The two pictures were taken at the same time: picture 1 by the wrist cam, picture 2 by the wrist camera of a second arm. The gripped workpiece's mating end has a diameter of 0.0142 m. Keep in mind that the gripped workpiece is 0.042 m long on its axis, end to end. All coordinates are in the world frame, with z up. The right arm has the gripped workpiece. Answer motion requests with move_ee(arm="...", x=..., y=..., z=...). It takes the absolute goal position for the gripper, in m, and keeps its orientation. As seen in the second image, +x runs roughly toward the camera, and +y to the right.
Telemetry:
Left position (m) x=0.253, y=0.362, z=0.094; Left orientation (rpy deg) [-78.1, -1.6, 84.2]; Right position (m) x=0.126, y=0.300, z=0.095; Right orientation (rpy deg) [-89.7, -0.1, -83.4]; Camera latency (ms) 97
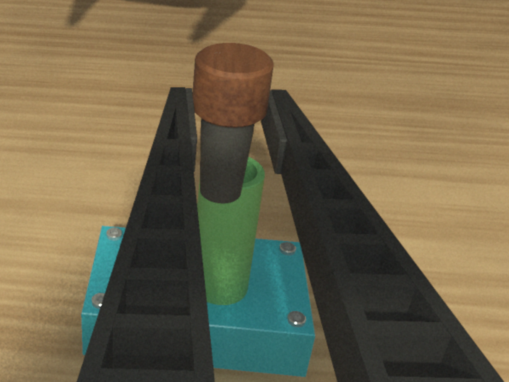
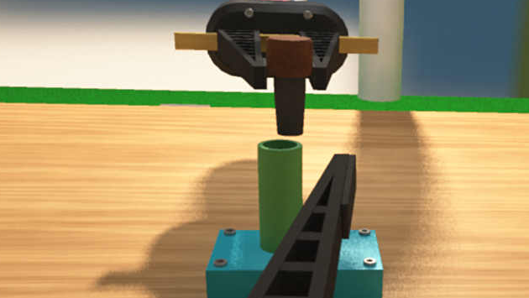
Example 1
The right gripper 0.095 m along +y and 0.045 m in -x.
move_ee(arm="right", x=0.081, y=0.395, z=0.095)

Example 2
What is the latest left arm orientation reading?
[-78.1, -1.6, 84.2]
